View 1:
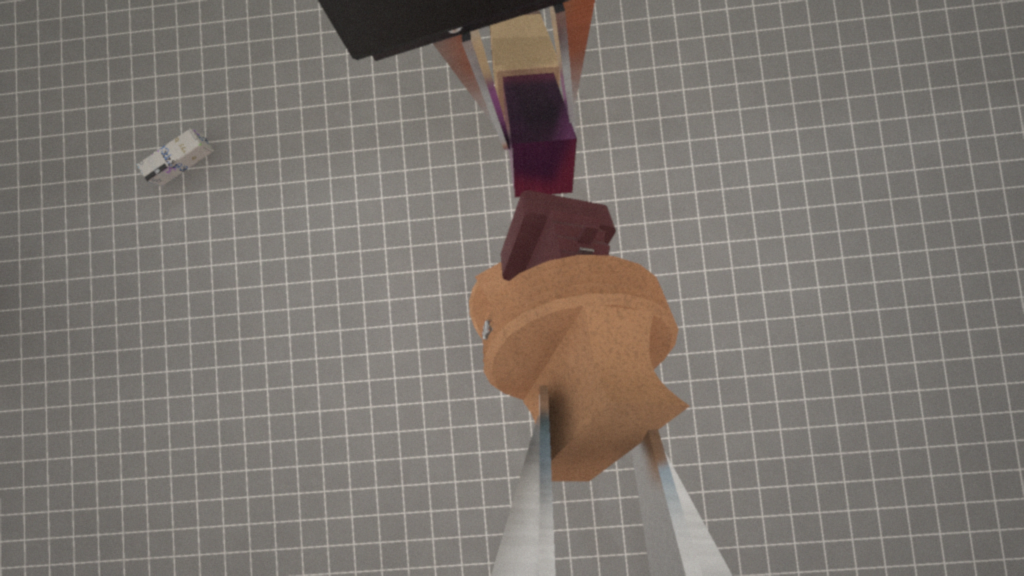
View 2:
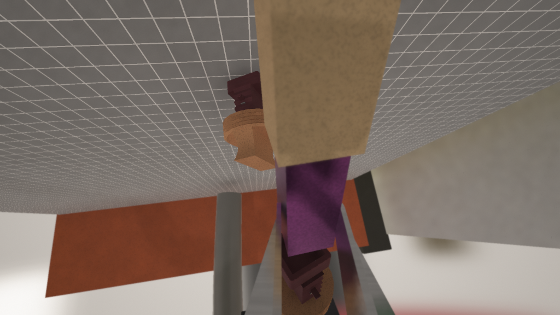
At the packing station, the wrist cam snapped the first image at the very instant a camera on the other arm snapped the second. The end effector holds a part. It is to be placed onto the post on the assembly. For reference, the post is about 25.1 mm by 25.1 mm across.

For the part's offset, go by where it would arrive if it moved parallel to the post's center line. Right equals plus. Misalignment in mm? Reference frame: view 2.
-3.2 mm

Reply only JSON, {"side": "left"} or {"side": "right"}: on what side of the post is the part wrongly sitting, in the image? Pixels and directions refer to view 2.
{"side": "left"}

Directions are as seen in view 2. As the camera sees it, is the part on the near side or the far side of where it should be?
the far side

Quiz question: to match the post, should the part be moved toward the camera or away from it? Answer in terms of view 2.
Toward it
